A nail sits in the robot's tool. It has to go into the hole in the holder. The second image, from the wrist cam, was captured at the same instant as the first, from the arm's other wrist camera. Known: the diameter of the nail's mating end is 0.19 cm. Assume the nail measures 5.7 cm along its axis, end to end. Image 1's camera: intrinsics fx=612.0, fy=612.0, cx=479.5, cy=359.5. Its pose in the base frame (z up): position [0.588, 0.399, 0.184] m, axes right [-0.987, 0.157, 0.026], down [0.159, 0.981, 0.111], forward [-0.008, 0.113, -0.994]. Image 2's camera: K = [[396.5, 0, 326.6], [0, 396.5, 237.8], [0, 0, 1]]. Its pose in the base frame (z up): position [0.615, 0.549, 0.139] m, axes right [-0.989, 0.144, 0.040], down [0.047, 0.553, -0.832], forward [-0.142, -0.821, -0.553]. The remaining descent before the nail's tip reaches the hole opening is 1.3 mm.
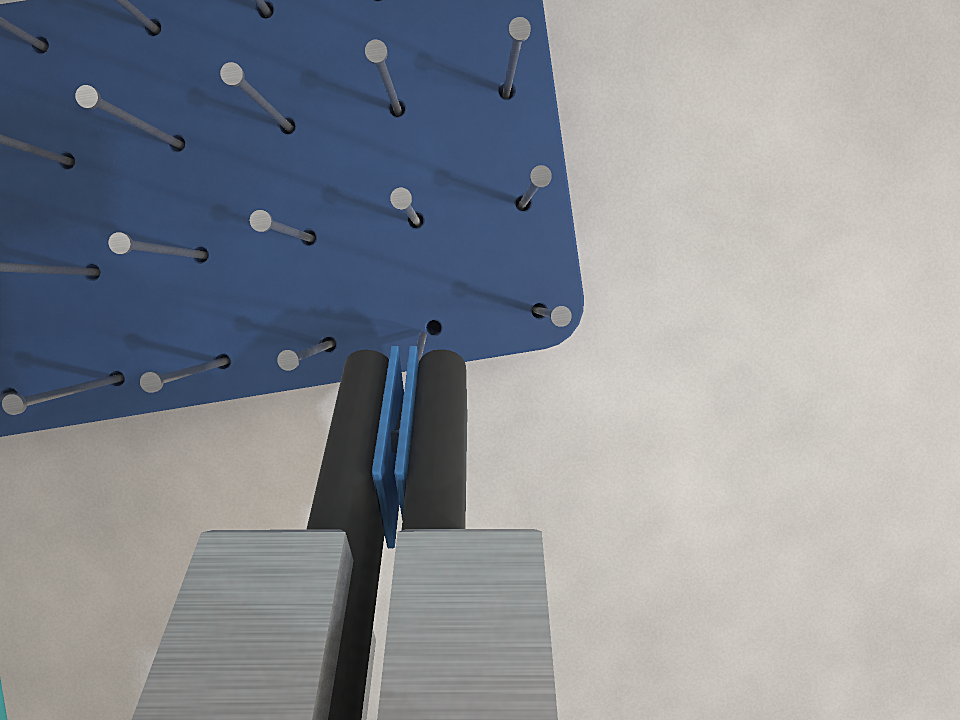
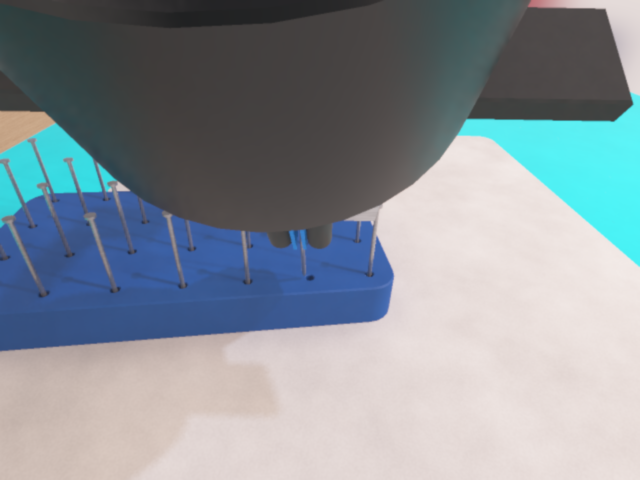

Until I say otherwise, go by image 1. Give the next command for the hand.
Swing the nail's rear end 16.8° up in the image, pivoting on its tip. Shift the nail 2.6 mm right and 0.9 mm up in the image. Then slide it straight in.
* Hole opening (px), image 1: (433, 327)
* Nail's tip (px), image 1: (423, 331)
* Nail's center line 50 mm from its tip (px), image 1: (401, 424)
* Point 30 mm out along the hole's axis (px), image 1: (426, 335)
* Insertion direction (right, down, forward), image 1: [-0.03, -0.11, 0.99]
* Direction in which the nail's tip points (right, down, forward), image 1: [0.00, -0.39, 0.92]
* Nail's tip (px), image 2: (304, 276)
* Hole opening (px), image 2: (309, 277)
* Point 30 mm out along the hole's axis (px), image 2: (310, 222)
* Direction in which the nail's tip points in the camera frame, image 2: [-0.01, 0.64, 0.77]
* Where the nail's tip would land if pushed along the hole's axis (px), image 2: (304, 278)
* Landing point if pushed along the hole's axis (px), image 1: (424, 331)
